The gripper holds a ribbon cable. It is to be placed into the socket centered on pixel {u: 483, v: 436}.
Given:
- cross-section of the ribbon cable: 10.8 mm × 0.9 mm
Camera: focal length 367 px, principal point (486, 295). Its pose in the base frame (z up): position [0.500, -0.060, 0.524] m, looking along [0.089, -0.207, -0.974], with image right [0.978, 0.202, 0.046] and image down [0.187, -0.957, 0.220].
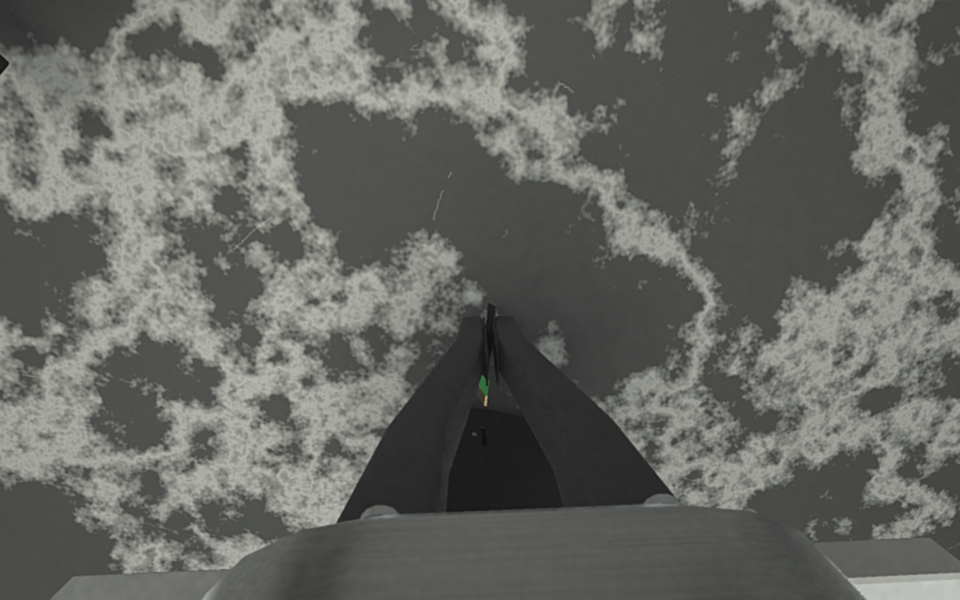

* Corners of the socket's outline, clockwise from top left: (481, 427), (485, 428), (486, 445), (482, 444)
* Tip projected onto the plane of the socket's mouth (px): (475, 432)

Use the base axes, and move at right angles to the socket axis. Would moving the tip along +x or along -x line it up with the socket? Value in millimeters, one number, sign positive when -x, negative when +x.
-3.6

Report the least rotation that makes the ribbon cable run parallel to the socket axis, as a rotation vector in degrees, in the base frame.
[8, 0, -5]

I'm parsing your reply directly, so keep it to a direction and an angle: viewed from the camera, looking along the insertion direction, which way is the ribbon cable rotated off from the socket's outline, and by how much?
counterclockwise 11°

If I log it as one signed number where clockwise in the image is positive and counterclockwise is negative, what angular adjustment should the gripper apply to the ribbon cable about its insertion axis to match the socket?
11°

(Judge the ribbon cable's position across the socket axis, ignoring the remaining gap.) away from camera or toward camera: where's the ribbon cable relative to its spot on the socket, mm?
away from camera, 1.2 mm

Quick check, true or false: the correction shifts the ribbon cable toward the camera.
True

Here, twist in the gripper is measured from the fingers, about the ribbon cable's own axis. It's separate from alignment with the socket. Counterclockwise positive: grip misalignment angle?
+13°

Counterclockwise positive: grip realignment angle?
-13°

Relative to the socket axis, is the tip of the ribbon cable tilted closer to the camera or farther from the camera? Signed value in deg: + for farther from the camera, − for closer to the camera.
-7

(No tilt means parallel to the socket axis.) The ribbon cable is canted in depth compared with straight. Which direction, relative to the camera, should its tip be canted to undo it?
Away from the camera

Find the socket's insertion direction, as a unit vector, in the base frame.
[0.00, -1.00, 0.00]
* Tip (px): (482, 400)
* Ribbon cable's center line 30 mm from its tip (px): (489, 327)
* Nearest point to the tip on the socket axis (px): (491, 404)

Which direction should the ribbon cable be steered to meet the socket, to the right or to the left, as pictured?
It should be steered to the right.

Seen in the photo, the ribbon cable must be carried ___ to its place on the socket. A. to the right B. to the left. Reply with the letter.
A

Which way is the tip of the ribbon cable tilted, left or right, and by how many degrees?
Right, 6 degrees

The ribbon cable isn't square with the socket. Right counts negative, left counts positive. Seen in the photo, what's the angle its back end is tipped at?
6°
